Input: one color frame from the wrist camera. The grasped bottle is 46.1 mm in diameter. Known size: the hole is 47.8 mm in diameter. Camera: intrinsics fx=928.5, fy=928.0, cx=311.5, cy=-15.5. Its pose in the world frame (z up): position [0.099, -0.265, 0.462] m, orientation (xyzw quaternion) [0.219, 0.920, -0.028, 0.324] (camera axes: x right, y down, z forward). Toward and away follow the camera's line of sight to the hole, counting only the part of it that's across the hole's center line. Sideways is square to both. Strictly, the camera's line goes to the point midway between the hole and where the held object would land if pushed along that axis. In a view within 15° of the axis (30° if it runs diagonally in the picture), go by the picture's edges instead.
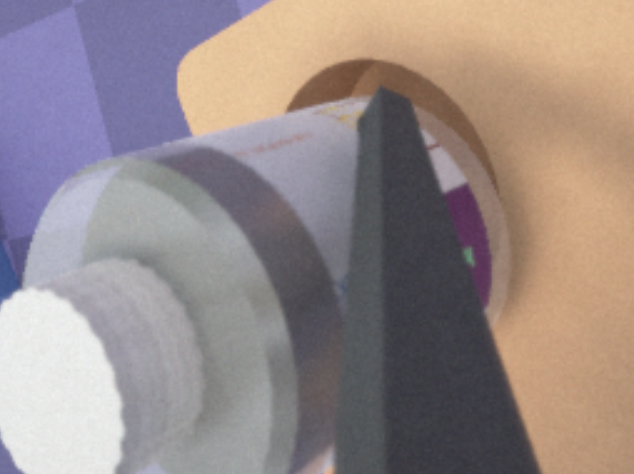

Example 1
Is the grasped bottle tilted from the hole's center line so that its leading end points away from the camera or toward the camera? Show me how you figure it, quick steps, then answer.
If it were straight, the grasped bottle would be seen about 38° from end-on
It's seen about 36° from end-on
Its rear end leans 38 - 36 = 2° toward the camera, so its leading end points away from the camera
So: Away
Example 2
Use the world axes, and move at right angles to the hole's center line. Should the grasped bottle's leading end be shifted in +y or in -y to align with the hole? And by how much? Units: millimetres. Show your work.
Move down in the image ≈ -6.4 mm, along [-0.09, 1.00, 0.00]
Move away from the camera ≈ 2.9 mm, along [1.00, 0.09, 0.00]
y: -6.4 × 1.0 + 2.9 × 0.09 = -6.1 mm
So: 6.1 mm -y
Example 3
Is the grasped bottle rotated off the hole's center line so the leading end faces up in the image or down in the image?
Down
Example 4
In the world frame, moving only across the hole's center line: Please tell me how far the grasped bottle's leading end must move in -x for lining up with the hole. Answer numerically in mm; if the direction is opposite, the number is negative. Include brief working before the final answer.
Move down in the image ≈ -6.4 mm, along [-0.09, 1.00, 0.00]
Move away from the camera ≈ 2.9 mm, along [1.00, 0.09, 0.00]
x: -6.4 × -0.09 + 2.9 × 1.0 = 3.5 mm
So: -3.5
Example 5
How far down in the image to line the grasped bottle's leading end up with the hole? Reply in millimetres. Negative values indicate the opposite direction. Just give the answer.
-6.4
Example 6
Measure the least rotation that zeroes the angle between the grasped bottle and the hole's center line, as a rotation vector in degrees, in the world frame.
[-2, 3, 0]
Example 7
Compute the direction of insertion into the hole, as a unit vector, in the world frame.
[0.00, 0.00, -1.00]
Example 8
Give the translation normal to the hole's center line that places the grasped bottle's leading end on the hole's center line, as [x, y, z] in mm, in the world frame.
[3.4, -6.2, 0.0]
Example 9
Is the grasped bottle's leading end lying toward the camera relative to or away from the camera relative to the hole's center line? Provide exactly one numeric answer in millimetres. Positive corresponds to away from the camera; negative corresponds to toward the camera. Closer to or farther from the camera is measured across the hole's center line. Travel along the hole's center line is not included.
-2.9
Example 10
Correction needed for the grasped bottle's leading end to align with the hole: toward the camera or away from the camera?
Away
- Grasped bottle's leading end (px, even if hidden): [387, 230]
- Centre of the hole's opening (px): [377, 192]
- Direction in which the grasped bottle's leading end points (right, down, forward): [0.59, -0.04, 0.81]
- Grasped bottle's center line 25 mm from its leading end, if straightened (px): [295, 280]
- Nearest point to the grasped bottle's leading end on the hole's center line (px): [358, 201]
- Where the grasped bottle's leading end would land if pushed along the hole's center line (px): [406, 220]
